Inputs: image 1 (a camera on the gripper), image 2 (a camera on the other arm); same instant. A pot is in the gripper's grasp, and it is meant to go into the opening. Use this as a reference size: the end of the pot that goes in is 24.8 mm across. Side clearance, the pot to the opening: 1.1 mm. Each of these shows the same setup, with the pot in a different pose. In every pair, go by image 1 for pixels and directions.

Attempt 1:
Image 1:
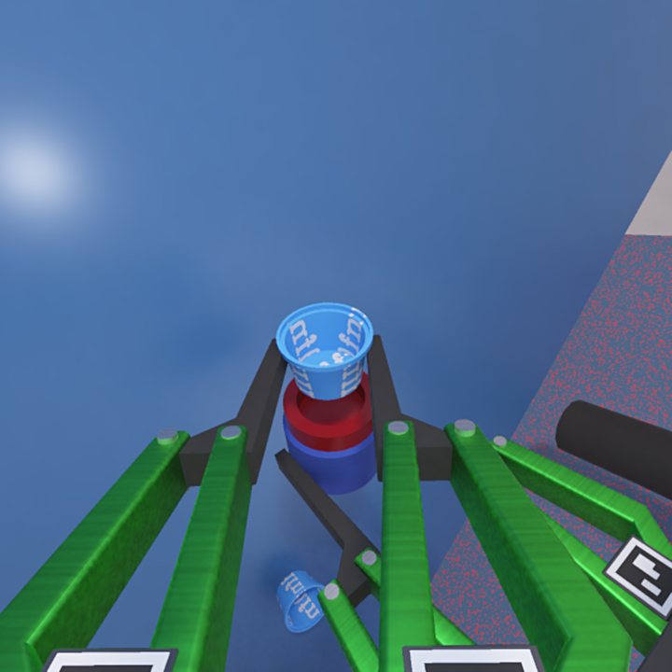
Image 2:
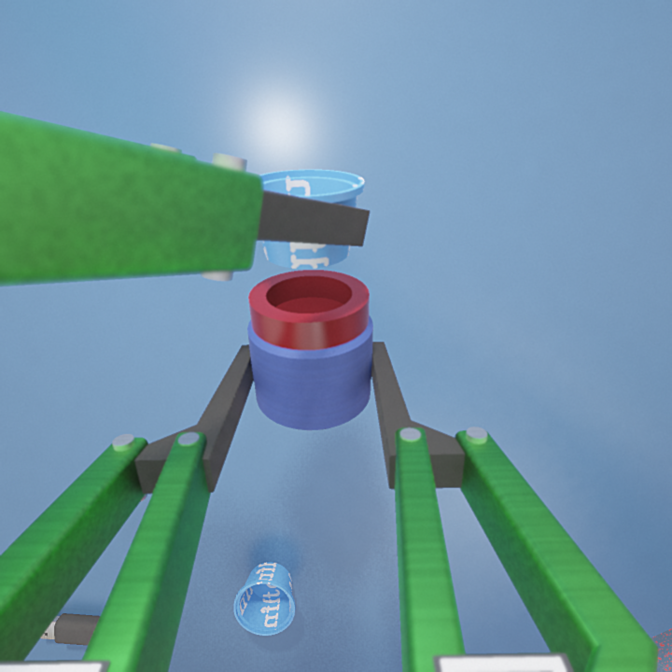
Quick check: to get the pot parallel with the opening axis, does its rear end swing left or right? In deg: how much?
0°
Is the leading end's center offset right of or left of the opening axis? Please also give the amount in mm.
0 mm
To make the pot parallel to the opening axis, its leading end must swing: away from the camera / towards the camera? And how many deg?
0°
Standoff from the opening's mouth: 13 mm

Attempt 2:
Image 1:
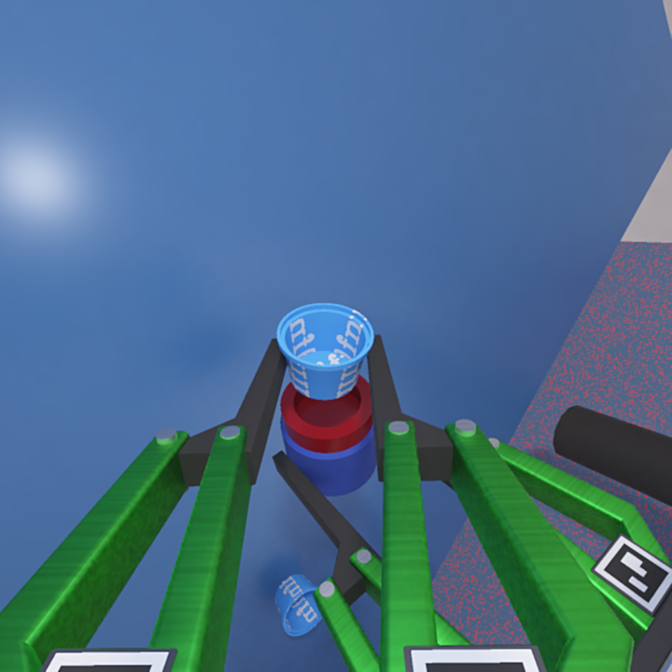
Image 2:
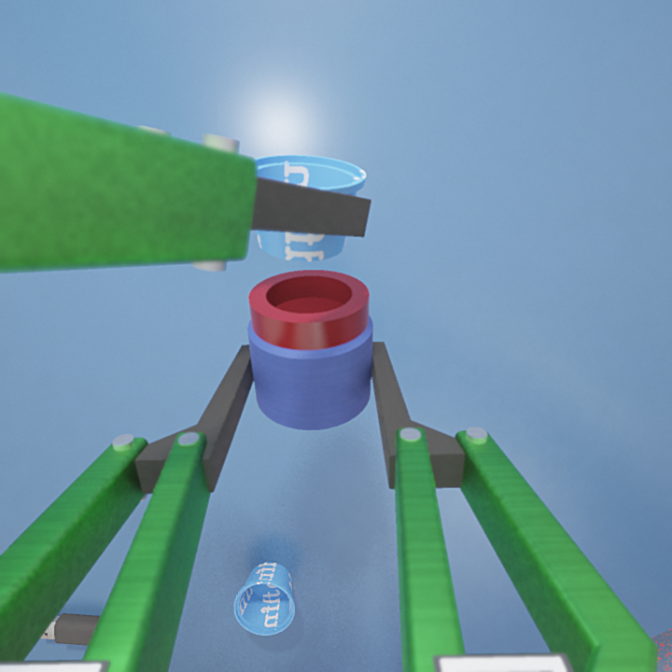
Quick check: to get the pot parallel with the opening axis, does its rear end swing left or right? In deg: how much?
Left, 6°
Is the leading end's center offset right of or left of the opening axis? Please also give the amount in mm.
0 mm
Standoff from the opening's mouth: 17 mm

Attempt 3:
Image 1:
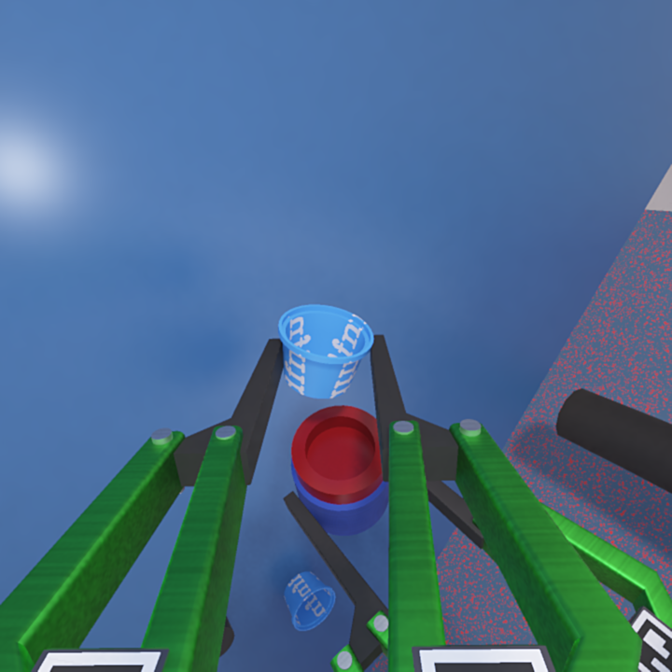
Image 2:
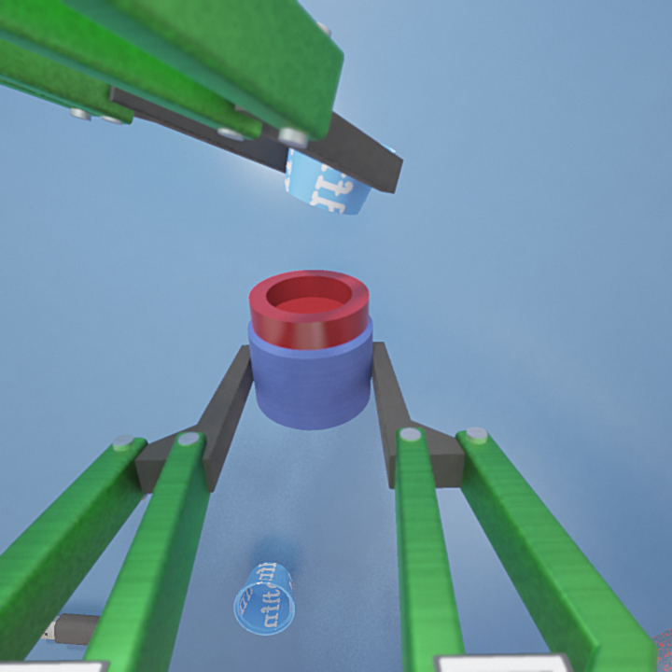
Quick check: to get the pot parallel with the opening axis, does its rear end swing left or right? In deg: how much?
Left, 15°
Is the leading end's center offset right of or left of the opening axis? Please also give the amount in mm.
Left, 5 mm
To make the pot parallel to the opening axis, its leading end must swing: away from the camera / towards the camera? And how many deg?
Away, 13°
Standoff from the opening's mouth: 25 mm

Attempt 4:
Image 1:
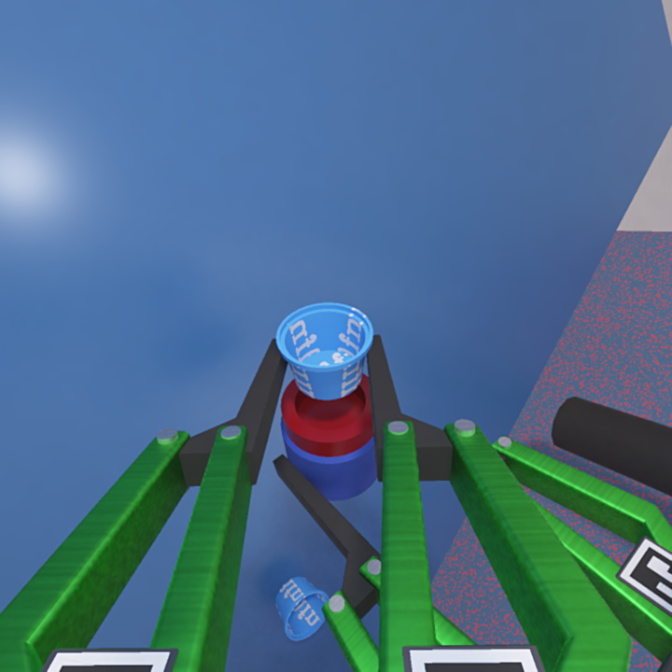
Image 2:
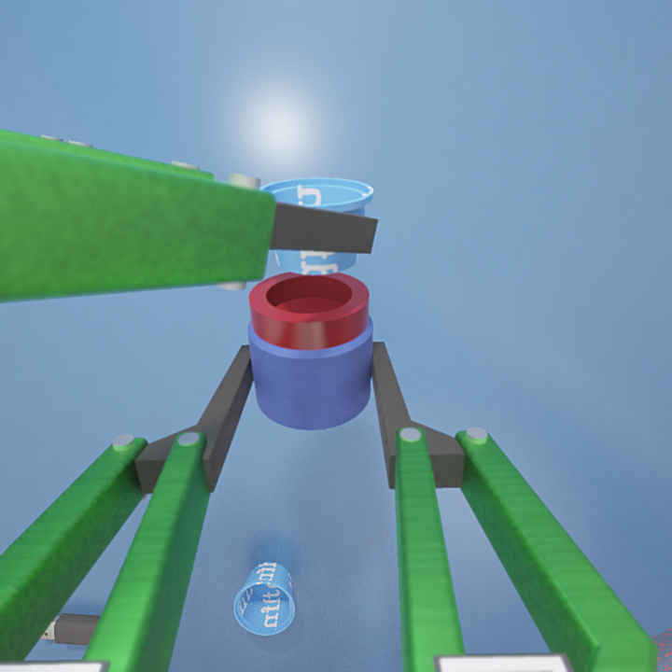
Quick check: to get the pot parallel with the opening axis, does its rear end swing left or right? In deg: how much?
0°
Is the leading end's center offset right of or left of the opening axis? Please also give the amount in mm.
0 mm
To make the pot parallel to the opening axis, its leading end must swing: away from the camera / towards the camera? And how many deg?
0°
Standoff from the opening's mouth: 10 mm

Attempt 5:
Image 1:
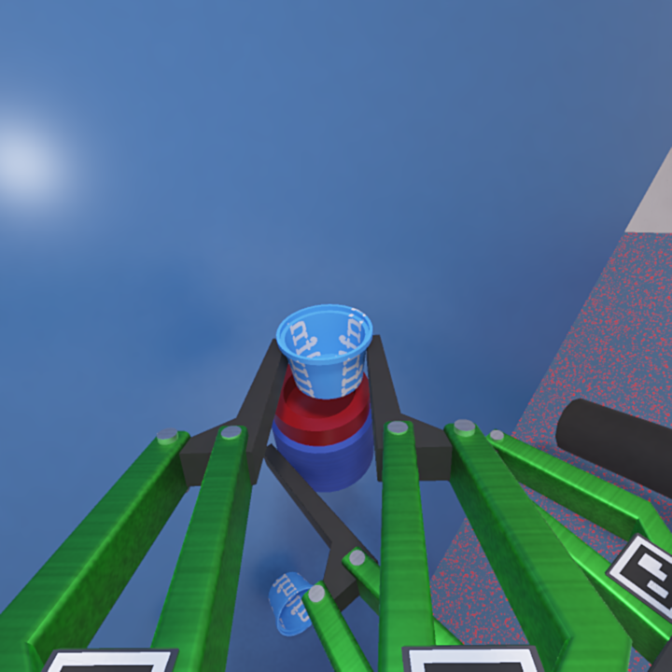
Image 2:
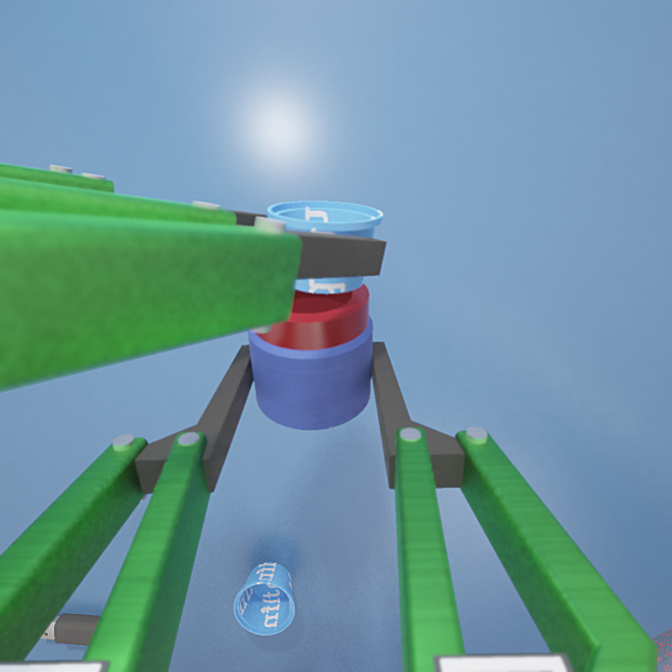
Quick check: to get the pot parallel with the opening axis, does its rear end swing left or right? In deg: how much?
0°
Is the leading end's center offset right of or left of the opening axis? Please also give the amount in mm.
Right, 4 mm
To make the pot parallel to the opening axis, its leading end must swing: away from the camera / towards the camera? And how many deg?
Away, 6°
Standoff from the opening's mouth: 5 mm

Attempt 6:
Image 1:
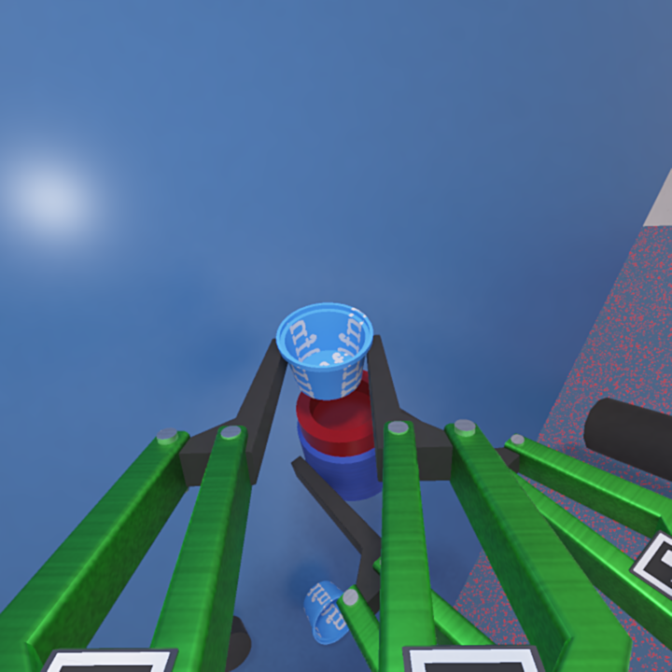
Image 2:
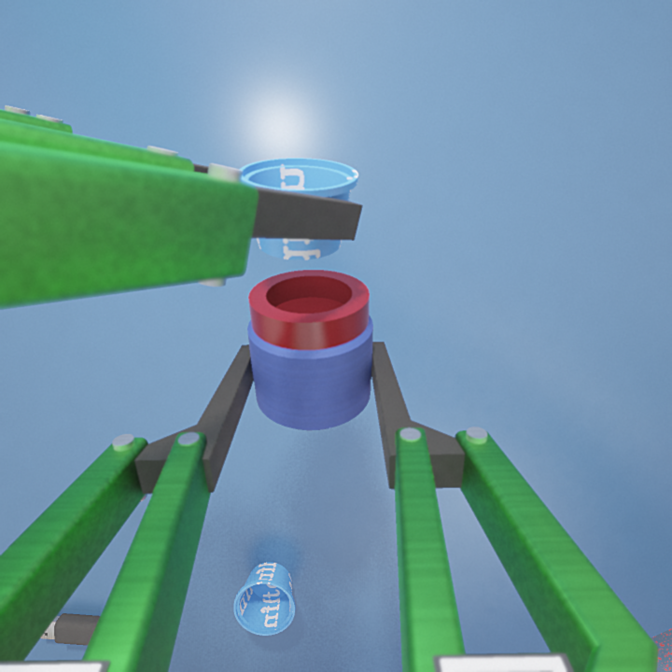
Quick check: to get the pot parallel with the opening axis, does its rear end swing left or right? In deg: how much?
Left, 4°
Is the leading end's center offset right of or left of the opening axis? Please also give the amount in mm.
Left, 4 mm
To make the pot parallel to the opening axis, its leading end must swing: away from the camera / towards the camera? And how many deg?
Towards, 2°
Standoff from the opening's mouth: 15 mm
